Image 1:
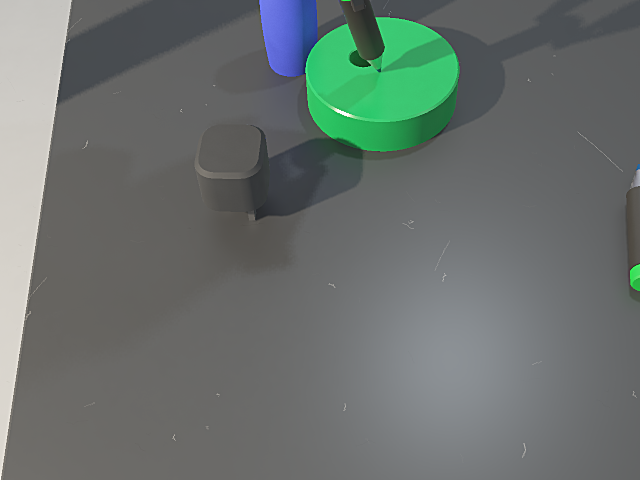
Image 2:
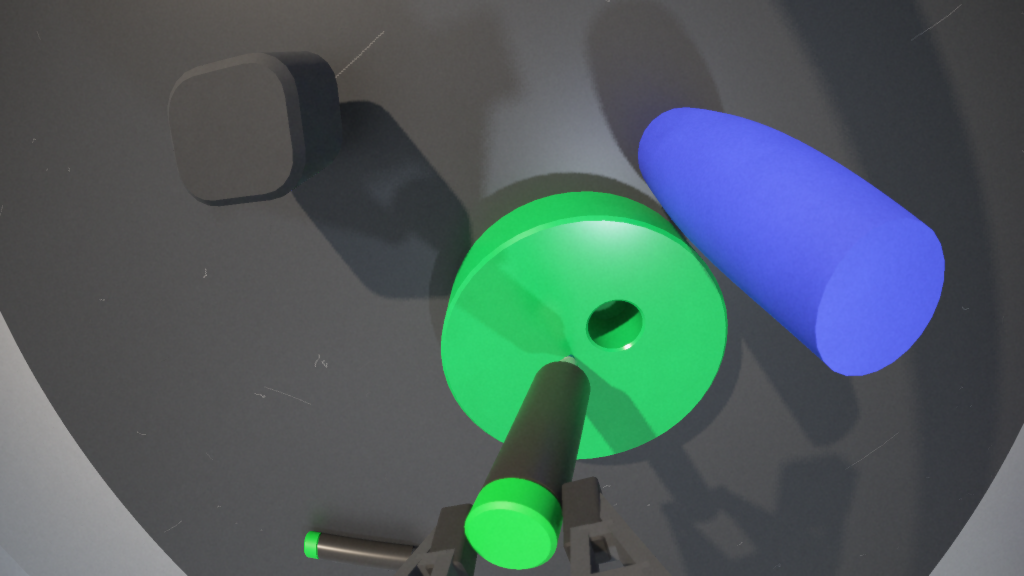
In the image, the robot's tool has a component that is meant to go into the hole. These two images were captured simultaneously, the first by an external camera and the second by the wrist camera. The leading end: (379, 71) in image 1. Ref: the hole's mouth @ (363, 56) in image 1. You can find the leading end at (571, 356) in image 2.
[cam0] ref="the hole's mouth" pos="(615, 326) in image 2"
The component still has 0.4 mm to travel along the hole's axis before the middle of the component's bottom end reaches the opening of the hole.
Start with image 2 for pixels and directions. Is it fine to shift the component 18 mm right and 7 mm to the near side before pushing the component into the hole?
Not yet. Swing the component's back end 9° right and 15° to the far side, pivoting on its leading end. Then make that move, and guide it straight in.
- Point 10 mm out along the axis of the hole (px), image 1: (363, 45)
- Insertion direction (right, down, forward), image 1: [0.04, 0.60, 0.80]
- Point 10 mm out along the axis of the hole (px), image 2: (621, 342)
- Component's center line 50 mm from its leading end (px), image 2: (548, 427)
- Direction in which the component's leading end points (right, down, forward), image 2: [0.23, -0.24, 0.94]
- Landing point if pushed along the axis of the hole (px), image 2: (571, 356)
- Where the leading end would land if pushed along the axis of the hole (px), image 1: (379, 72)
